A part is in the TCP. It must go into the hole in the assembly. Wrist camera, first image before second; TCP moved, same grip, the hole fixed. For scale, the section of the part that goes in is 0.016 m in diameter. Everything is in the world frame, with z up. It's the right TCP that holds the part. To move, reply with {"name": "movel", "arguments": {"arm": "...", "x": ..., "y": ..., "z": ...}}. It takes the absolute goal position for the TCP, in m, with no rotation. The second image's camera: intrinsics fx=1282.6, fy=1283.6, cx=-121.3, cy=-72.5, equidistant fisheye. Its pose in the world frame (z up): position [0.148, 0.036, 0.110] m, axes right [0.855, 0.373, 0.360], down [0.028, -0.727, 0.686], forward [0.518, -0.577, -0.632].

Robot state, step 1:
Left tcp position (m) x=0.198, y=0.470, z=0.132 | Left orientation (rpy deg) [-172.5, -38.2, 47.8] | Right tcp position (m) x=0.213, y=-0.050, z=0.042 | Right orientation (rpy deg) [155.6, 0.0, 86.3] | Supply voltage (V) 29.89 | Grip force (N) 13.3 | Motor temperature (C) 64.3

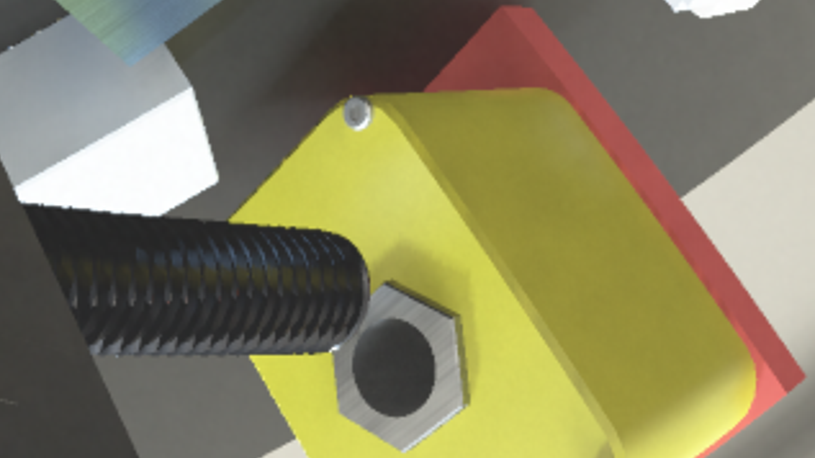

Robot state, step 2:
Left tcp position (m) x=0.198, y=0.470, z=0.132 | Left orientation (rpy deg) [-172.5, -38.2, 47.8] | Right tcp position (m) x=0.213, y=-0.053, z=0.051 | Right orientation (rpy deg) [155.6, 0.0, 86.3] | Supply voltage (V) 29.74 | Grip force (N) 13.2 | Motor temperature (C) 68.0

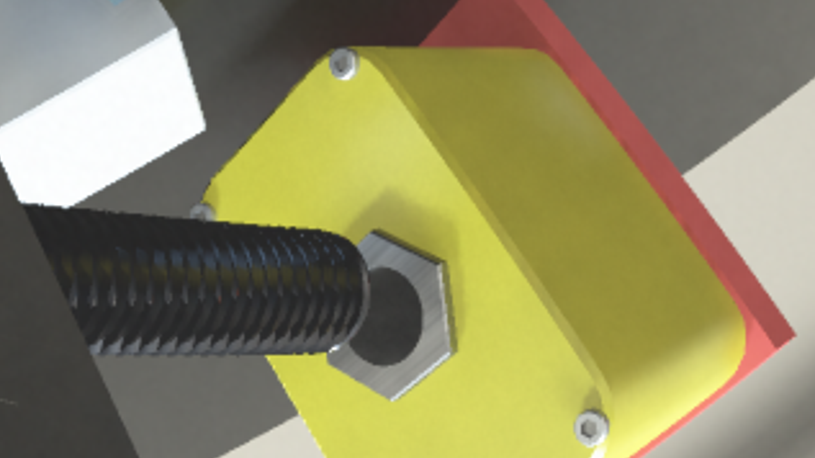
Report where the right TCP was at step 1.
x=0.213, y=-0.050, z=0.042

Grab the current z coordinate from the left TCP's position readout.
0.132
